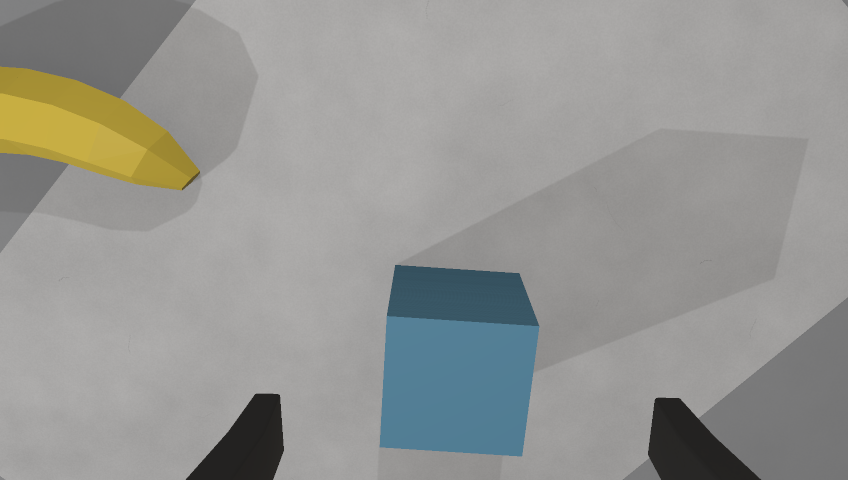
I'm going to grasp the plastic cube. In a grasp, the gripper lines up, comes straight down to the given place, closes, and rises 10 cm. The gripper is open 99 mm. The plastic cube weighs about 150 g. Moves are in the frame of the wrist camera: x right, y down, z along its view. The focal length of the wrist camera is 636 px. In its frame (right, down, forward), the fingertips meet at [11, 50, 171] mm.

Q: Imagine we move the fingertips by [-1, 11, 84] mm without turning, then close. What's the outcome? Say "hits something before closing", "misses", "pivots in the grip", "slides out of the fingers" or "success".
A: success

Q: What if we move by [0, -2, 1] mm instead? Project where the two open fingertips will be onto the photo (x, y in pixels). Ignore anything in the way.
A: [282, 415] and [649, 419]
